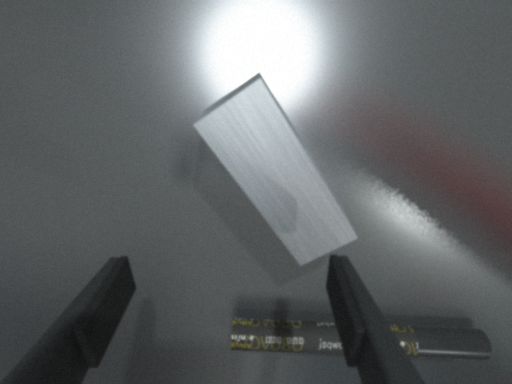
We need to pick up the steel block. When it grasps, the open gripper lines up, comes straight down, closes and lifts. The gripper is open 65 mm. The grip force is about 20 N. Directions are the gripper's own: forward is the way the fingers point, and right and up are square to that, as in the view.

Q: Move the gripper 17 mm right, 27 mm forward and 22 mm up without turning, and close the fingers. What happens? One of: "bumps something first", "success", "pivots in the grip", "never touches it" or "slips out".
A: success

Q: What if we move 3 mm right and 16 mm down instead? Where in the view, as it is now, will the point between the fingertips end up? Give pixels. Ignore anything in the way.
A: (239, 306)

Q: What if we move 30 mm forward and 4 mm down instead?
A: (236, 230)
